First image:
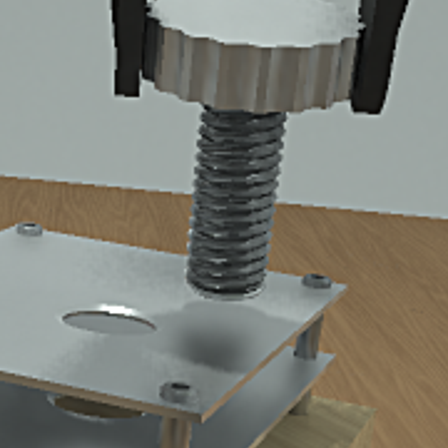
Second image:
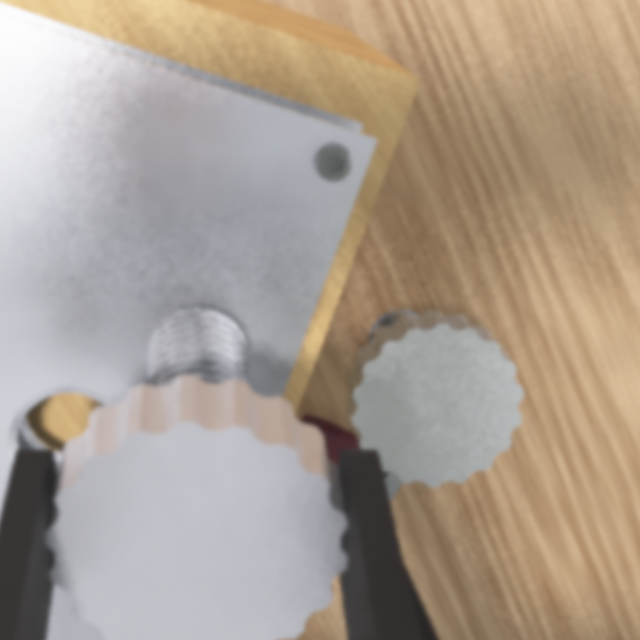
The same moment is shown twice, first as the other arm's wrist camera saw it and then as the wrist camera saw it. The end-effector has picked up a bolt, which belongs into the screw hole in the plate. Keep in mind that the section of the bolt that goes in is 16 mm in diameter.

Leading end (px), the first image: (224, 284)
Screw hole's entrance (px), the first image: (109, 319)
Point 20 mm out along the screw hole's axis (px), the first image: (121, 210)
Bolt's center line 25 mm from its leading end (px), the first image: (238, 160)
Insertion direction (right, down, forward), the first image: [-0.10, 0.94, 0.34]
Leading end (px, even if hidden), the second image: (197, 349)
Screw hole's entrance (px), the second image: (69, 443)
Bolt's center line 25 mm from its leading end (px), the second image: (197, 435)
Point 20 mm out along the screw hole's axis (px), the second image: (61, 492)
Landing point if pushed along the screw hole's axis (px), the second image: (196, 340)
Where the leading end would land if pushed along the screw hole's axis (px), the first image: (220, 308)
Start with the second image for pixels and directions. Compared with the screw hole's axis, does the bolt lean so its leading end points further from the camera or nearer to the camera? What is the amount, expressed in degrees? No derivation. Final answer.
12° nearer
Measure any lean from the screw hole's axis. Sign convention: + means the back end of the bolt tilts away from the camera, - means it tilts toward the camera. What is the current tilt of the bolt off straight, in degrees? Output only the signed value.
+12
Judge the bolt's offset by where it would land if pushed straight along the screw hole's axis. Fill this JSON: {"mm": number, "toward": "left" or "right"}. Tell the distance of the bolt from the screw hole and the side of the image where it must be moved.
{"mm": 20, "toward": "left"}
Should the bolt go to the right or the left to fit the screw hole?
It should go to the left.
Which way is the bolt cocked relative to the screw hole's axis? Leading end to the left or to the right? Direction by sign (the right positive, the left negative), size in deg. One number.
+1
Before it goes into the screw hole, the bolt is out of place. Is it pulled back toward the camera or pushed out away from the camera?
Pulled back
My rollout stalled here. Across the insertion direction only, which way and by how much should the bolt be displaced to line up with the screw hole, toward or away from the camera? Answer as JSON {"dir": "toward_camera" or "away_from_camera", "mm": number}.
{"dir": "away_from_camera", "mm": 19}
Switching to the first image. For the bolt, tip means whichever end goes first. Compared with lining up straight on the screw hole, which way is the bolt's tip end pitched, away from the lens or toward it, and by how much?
Away from the lens, 12°
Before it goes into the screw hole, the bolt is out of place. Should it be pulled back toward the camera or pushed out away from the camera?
Pulled back
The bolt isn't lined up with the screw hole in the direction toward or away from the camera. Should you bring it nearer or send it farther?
Nearer
